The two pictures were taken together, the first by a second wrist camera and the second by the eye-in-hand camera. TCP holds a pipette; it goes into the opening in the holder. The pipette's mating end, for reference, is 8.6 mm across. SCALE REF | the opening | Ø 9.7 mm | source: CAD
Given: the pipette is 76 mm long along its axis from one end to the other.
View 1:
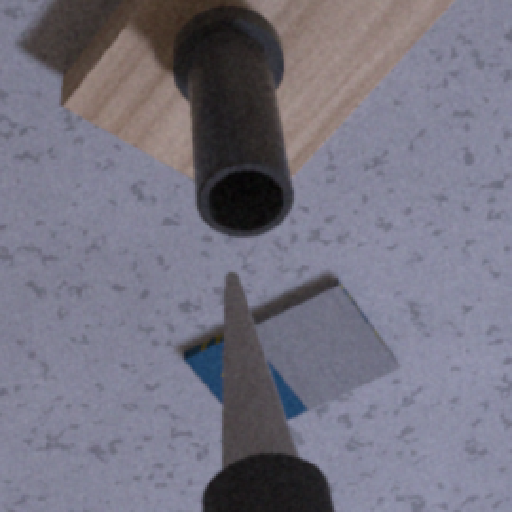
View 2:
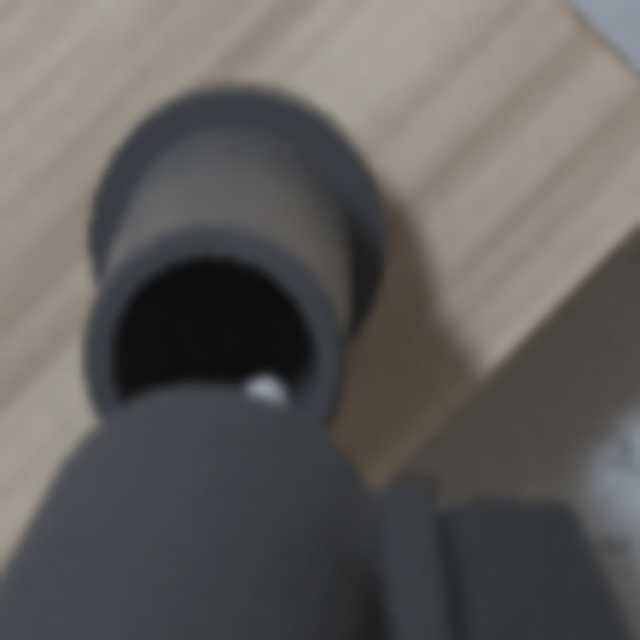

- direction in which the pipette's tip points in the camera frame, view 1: [-0.10, -0.55, 0.83]
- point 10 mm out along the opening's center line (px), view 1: (252, 253)

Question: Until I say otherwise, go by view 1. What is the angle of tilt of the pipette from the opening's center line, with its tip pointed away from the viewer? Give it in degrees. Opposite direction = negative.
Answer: -1

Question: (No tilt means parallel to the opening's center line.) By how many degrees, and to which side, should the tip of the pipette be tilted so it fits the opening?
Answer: 2° to the right
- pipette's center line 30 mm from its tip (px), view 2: (214, 563)
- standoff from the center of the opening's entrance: 13 mm
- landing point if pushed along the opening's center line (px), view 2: (273, 341)
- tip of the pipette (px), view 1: (231, 277)
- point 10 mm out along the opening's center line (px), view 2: (203, 408)
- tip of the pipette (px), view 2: (266, 401)

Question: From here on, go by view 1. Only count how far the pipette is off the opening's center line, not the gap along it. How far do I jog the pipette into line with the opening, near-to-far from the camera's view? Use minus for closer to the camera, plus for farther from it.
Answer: -1 mm

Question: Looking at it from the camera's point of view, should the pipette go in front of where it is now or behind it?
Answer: front
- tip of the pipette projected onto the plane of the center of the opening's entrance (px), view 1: (224, 210)
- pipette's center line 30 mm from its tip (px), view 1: (263, 484)
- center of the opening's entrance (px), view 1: (245, 201)
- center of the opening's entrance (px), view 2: (213, 361)

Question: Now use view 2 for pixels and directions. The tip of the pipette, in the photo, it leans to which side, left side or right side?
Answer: right
